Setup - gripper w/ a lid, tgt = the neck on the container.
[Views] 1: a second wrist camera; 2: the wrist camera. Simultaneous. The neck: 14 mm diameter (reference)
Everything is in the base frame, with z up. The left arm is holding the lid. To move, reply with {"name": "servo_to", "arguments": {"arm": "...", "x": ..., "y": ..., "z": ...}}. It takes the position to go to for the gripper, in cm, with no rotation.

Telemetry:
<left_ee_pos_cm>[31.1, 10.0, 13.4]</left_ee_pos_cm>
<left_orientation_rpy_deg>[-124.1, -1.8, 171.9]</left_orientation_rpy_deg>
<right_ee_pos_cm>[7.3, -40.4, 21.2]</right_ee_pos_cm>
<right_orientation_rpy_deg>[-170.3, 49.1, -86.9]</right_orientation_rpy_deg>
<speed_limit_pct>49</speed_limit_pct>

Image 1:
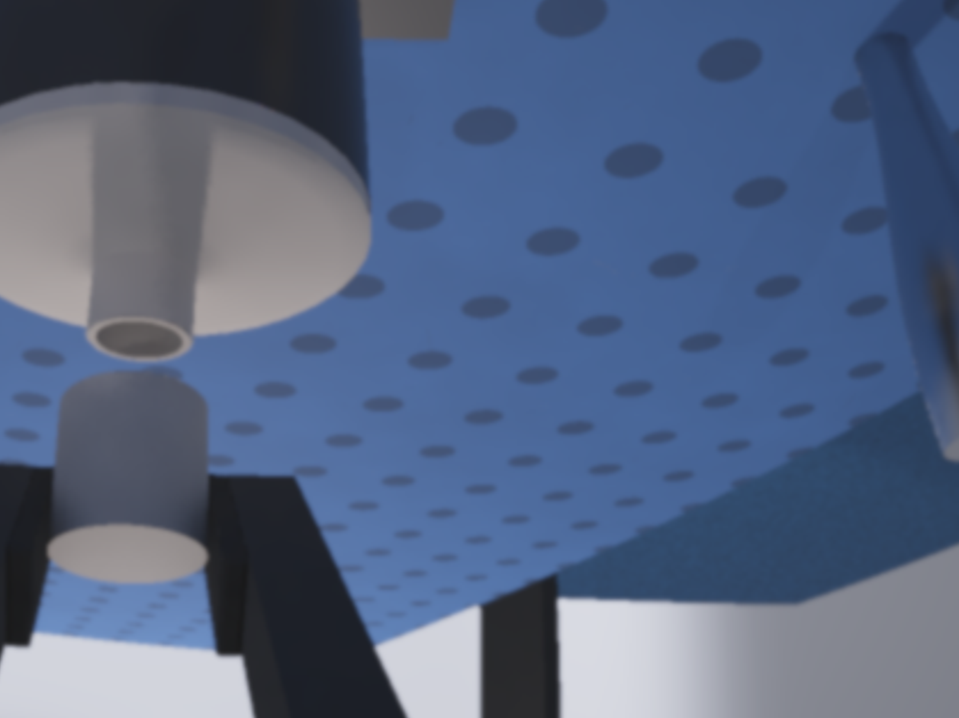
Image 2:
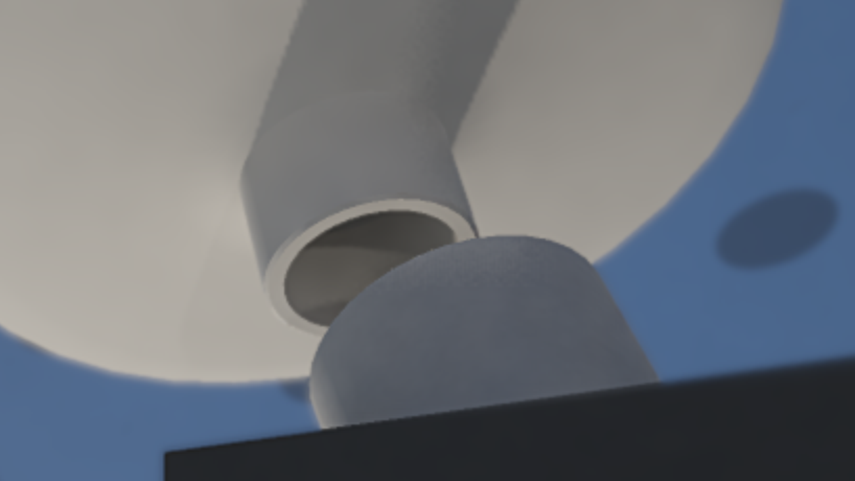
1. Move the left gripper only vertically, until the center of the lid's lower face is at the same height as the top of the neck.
{"name": "servo_to", "arguments": {"arm": "left", "x": 31.1, "y": 10.0, "z": 12.2}}
